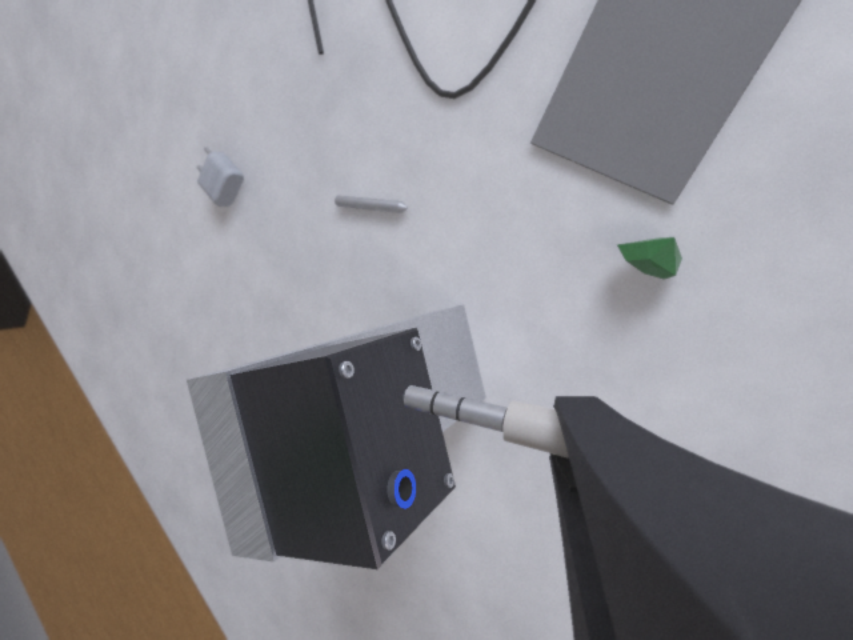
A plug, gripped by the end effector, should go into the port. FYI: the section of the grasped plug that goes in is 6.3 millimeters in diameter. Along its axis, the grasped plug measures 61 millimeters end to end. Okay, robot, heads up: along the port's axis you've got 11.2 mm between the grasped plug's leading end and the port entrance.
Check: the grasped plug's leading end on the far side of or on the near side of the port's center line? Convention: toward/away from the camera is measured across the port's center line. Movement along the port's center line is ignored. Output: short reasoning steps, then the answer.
Tip at (406, 395), port at (405, 488)
Gap along the axis ≈ 11.2 mm
Pushed straight in, it lands at (375, 399)
Its miss has a component of 27.4 px to the near side
Scale that way ≈ 2.05 px/mm
Offset = 27.4 / 2.05 = 13.4 mm
So: near side
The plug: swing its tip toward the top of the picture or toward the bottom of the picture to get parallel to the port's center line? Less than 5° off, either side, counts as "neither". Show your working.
Tip at (406, 395)
30 mm back along its center line: (509, 420)
If it were straight, that would be at (504, 384)
The difference has a component of 35.0 px toward the bottom of the picture
At about 4.05 px/mm, that's 35.0 / 4.05 = 8.6 mm
Its back end leans asin(8.6 / 30) = 17° that way, so its tip points toward the top of the picture
So: down
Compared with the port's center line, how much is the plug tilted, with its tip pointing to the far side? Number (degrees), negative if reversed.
-10
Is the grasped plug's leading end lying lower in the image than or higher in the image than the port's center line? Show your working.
Tip at (406, 395), port at (405, 488)
Gap along the axis ≈ 11.2 mm
Pushed straight in, it lands at (375, 399)
Its miss has a component of 90.5 px toward the top of the picture
Scale that way ≈ 3.45 px/mm
Offset = 90.5 / 3.45 = 26.2 mm
So: higher
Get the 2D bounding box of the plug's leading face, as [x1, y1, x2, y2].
[402, 388, 410, 403]
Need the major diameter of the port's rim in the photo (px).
25 px
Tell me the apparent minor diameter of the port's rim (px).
14 px
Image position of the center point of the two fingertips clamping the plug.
(570, 425)
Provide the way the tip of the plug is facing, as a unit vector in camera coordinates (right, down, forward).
[-0.89, -0.14, 0.44]
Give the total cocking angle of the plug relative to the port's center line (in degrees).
19°
